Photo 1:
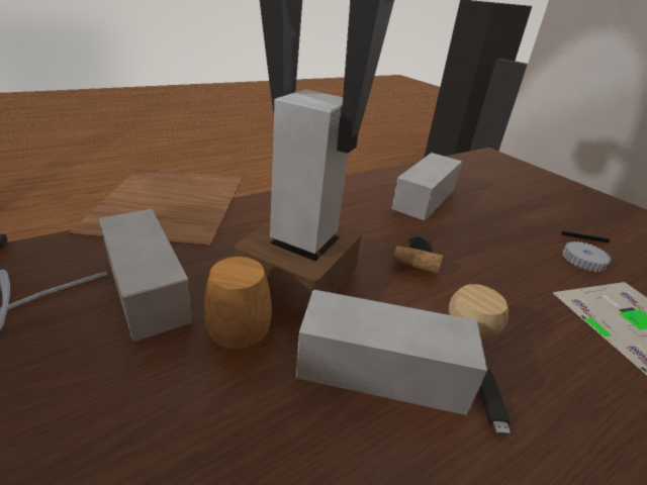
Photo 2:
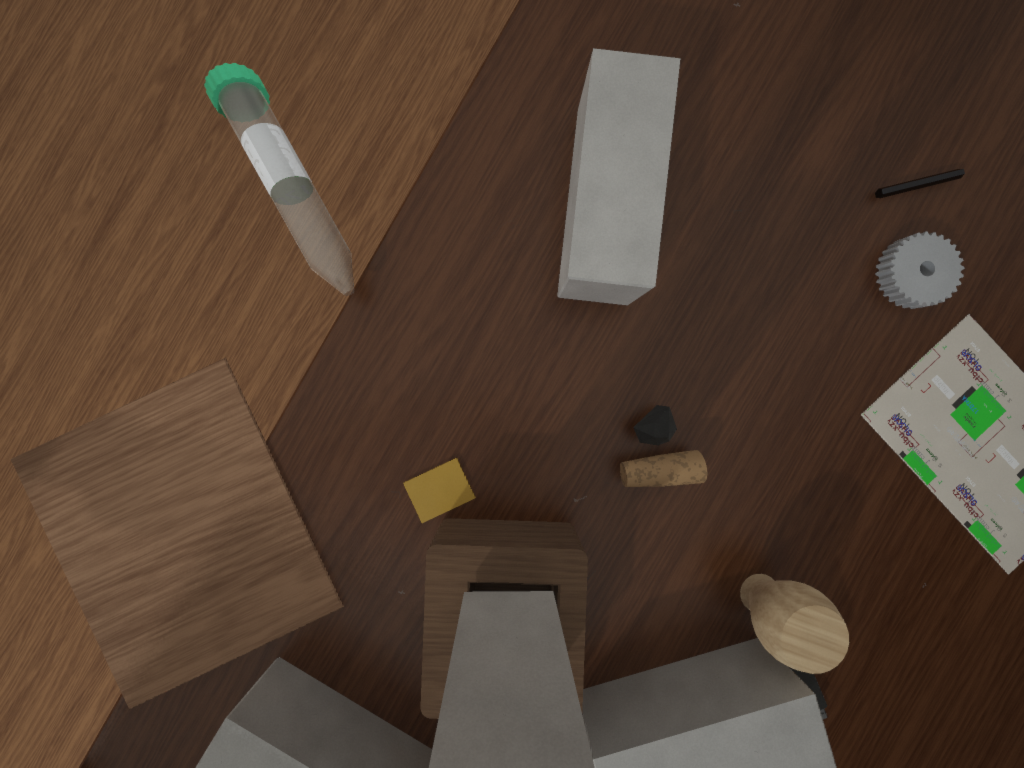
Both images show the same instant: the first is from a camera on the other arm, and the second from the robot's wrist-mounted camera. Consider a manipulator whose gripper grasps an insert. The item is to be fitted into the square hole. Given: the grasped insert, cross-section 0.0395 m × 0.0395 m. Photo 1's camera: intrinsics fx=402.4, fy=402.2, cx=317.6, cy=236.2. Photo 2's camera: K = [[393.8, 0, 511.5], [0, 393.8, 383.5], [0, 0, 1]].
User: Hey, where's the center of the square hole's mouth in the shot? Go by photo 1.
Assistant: [306, 239]
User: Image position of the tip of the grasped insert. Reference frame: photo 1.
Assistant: [304, 234]
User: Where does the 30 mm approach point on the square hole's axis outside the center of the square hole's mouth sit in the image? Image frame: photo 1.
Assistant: [308, 206]
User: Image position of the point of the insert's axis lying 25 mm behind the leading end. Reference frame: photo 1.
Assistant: [307, 206]
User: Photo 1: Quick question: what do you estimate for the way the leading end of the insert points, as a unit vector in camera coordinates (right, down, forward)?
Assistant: [-0.09, 0.84, 0.53]
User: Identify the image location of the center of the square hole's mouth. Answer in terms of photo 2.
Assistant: [512, 629]
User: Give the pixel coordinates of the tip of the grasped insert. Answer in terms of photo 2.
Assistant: [508, 634]
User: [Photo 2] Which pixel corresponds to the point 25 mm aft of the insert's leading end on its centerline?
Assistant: [509, 675]
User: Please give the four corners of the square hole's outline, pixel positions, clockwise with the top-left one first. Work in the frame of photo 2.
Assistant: [469, 583], [558, 586], [555, 675], [466, 672]
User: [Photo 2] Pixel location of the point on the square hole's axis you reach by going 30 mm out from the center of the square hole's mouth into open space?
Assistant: [512, 678]
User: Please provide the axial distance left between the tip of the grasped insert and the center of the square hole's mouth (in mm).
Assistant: 4.2
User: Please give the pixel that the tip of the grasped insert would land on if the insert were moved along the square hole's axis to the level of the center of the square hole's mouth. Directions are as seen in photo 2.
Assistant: [508, 629]
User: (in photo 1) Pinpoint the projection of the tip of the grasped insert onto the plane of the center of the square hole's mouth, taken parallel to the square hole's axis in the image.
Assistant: [304, 239]
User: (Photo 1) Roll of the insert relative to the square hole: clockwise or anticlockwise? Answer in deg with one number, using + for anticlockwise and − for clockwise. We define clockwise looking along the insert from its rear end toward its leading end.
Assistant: 2
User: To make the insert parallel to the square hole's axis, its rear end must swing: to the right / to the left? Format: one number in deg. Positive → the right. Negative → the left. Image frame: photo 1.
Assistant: -1
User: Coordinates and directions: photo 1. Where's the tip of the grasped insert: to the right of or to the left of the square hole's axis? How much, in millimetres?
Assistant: 1.4 mm left
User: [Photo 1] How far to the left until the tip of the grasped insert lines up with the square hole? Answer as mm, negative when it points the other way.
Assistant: -1.4
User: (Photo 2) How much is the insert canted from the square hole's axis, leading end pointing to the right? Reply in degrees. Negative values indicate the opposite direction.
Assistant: -1
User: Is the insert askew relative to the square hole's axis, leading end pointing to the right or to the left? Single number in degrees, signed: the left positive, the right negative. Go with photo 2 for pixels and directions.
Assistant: 1
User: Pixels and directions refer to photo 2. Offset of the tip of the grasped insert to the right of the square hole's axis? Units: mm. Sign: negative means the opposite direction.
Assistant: -1.6
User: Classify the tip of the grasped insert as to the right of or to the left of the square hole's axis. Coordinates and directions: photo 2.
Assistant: Left
